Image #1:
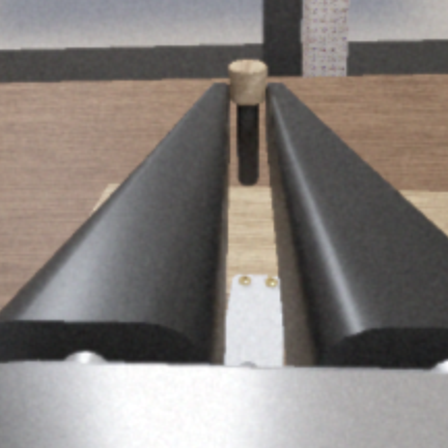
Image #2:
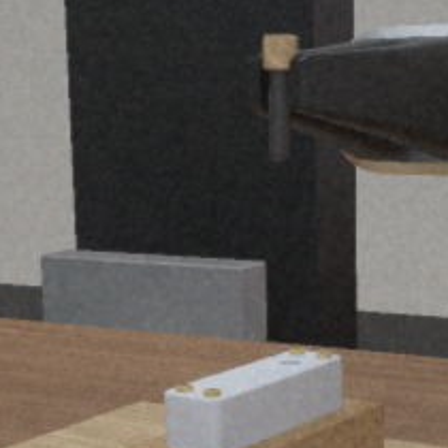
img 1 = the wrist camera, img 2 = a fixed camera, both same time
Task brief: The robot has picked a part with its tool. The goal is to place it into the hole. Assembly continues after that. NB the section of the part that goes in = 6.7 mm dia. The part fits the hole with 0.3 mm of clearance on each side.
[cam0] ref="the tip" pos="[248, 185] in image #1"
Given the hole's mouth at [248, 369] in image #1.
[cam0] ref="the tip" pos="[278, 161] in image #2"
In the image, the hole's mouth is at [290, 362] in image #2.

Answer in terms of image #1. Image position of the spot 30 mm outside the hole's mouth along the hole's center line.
[247, 293]

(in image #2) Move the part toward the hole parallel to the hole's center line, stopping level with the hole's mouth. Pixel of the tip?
[283, 364]

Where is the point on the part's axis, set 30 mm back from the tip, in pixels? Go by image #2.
[280, 66]

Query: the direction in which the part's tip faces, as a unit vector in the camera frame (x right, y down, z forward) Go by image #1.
[0.04, 0.94, 0.34]

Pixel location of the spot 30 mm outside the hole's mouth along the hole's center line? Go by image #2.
[288, 273]

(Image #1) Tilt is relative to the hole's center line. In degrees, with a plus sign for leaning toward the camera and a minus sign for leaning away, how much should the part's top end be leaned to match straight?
-4°

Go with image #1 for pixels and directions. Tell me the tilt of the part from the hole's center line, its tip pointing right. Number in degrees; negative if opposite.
0

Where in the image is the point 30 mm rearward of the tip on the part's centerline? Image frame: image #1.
[247, 96]

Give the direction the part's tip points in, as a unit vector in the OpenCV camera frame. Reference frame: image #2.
[-0.02, 0.99, 0.11]

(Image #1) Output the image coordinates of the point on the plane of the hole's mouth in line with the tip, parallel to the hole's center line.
[249, 361]

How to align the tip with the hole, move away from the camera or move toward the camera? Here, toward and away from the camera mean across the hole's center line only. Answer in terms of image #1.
Toward

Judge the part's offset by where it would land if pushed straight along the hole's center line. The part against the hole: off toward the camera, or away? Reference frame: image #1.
away

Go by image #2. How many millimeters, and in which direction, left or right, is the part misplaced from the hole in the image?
2 mm, left

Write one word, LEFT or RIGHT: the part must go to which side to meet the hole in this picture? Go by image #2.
RIGHT
